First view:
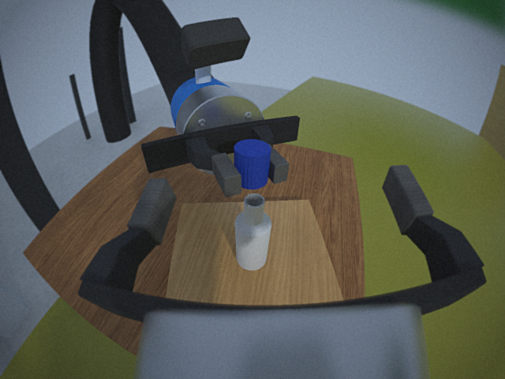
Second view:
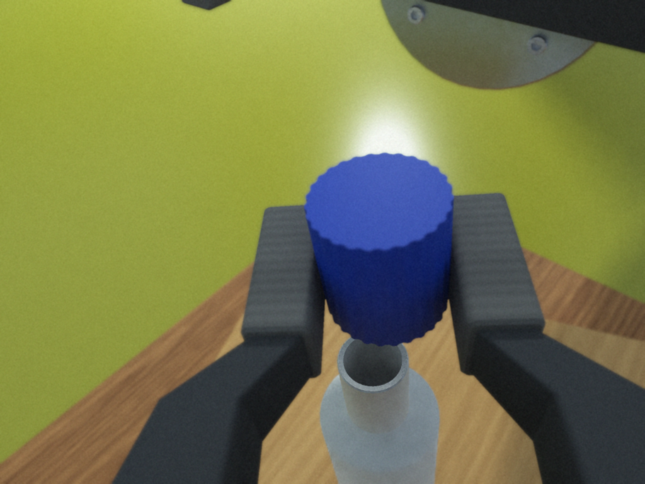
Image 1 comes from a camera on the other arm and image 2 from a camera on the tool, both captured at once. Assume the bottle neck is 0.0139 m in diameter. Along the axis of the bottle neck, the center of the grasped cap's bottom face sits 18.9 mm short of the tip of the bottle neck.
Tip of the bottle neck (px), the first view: (254, 199)
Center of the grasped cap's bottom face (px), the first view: (250, 179)
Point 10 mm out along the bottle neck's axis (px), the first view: (255, 188)
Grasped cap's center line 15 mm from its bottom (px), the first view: (252, 157)
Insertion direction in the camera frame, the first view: [-0.03, 0.76, 0.64]
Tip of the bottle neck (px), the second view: (372, 359)
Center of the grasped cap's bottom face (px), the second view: (386, 294)
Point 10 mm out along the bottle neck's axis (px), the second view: (369, 329)
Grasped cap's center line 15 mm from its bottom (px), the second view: (380, 229)
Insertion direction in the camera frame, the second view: [0.13, 0.69, 0.71]
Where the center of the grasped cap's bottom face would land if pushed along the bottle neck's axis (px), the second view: (390, 354)
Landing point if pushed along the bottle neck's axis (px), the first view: (250, 202)
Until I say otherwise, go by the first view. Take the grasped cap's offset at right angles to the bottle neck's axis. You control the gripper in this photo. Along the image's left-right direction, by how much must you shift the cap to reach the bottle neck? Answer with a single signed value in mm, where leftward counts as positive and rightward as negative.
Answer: -2.8 mm
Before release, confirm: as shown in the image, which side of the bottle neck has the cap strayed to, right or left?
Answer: Left
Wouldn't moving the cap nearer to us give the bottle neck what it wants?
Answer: No
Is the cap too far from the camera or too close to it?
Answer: Too close to the camera, by 2.3 mm.
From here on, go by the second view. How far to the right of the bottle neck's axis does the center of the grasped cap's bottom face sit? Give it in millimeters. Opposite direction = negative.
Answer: 3.5
